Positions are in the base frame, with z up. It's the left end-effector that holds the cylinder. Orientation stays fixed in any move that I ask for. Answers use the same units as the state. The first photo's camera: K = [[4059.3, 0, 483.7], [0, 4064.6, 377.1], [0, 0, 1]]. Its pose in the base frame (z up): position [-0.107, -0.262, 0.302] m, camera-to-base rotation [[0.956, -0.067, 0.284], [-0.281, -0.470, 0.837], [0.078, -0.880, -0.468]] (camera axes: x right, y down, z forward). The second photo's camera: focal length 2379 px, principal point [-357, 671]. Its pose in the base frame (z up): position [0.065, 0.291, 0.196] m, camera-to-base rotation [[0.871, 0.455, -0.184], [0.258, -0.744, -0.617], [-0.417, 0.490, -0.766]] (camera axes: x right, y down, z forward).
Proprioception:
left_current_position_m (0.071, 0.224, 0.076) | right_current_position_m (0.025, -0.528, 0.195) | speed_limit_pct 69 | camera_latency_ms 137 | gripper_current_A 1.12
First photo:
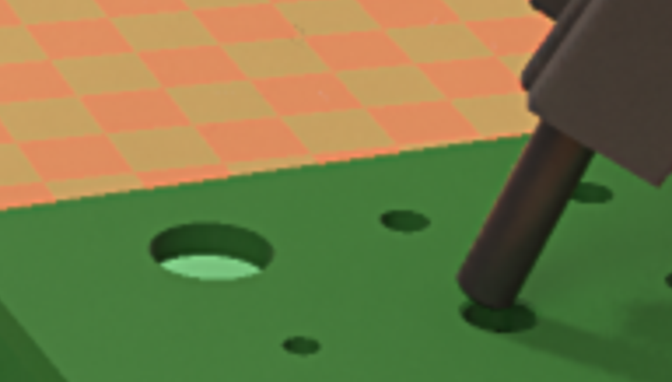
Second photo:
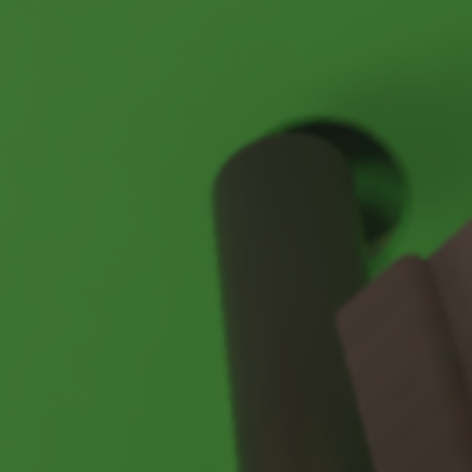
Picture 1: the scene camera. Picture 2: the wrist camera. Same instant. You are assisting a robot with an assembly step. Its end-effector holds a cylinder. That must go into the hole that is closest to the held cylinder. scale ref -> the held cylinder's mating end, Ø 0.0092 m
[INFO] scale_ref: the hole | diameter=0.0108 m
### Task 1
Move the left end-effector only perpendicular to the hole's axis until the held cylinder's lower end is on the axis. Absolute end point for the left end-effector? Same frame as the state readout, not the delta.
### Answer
(0.074, 0.223, 0.076)

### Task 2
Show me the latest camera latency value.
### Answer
137 ms

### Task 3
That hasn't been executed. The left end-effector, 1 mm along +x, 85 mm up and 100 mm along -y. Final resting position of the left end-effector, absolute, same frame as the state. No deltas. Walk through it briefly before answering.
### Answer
Now at (0.071, 0.224, 0.076)
Move by (0.001, -0.100, 0.085)
x: 0.071 + 0.001 = 0.072
y: 0.224 - 0.100 = 0.124
z: 0.076 + 0.085 = 0.161
=> (0.072, 0.124, 0.161)
